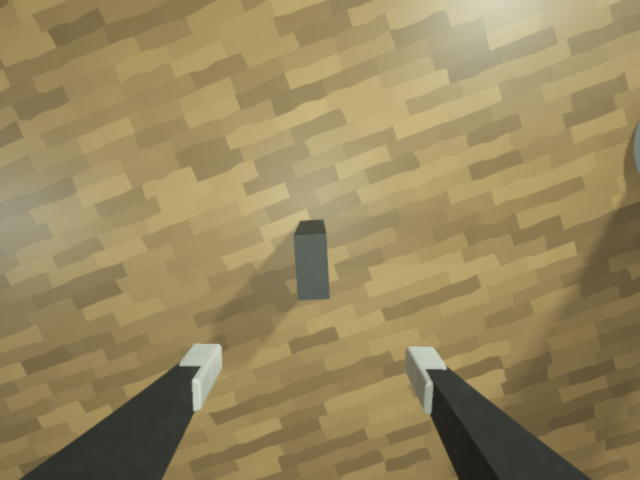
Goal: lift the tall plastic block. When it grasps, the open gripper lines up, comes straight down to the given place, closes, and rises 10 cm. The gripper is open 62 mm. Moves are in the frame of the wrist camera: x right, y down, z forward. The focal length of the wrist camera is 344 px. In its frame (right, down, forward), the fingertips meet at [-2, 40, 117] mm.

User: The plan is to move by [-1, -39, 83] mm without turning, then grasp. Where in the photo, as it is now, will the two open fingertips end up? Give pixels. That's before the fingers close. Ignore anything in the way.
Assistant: [261, 241] and [368, 243]

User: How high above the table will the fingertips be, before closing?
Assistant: 42 mm

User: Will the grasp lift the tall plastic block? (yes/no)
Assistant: yes
